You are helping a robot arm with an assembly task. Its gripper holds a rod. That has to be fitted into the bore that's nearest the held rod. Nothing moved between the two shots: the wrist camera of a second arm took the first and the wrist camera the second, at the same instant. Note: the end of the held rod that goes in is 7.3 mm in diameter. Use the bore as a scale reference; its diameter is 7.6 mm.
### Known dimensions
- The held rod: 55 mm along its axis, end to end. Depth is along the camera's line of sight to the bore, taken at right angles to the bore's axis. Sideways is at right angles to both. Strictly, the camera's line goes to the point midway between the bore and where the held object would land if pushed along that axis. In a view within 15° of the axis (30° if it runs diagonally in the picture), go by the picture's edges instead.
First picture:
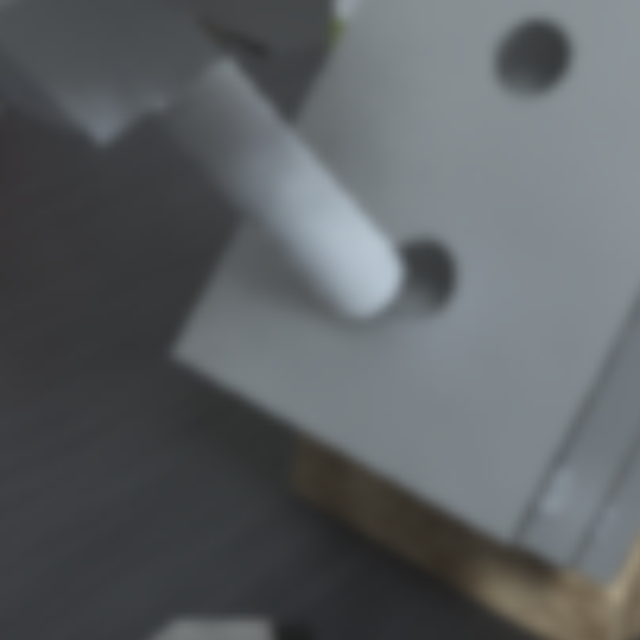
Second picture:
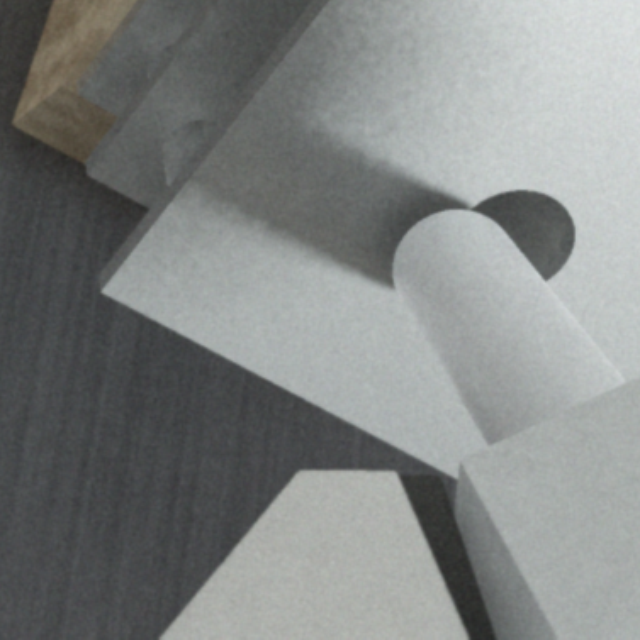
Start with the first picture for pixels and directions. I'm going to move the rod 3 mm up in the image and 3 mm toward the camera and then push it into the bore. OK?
Not yet. Swing the rod's tail end 10° down in the image and 9° toward the camera, pivoting on its tip. Then make that move, and guide it straight in.
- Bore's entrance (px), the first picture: (418, 279)
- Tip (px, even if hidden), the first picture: (365, 283)
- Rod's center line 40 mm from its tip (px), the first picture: (123, 16)
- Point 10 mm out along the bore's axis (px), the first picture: (369, 245)
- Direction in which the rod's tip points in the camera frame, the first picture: [0.55, 0.48, 0.69]
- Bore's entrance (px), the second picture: (513, 242)
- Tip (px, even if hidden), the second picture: (451, 264)
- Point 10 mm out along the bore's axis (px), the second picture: (557, 336)
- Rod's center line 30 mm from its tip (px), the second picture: (606, 486)
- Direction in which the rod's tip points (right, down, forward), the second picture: [0.02, -0.27, 0.96]
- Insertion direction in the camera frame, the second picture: [0.01, -0.49, 0.87]
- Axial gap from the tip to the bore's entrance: 2 mm
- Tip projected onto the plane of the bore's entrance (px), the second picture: (444, 246)
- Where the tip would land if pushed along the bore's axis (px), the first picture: (375, 289)
